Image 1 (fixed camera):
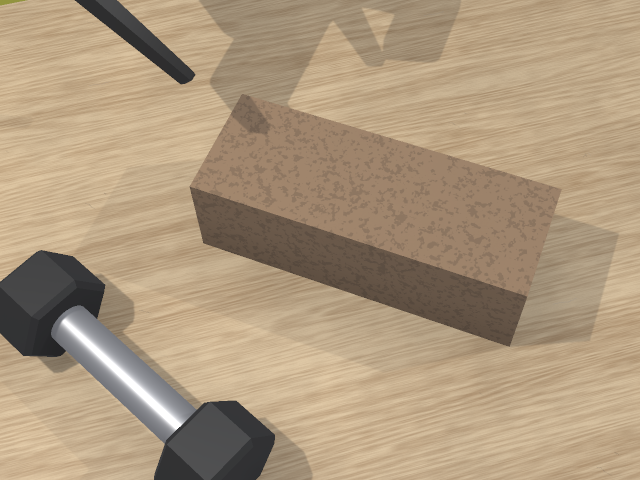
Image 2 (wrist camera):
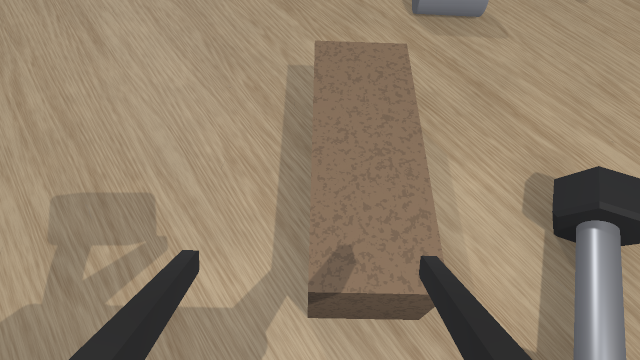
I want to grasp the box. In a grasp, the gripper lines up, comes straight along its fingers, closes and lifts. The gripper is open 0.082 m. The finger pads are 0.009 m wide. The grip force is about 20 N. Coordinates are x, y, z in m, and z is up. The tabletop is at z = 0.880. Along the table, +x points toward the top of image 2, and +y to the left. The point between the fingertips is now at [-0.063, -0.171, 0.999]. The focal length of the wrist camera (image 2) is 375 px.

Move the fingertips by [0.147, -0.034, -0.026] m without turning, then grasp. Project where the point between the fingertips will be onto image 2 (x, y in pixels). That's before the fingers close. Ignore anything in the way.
[366, 54]

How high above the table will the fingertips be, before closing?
0.094 m

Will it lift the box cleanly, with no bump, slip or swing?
No.

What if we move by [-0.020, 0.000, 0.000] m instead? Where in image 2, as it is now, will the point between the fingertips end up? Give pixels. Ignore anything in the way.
[309, 317]

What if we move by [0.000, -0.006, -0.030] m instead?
[323, 286]

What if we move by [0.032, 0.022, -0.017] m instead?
[262, 206]

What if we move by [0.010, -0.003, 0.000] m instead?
[319, 236]
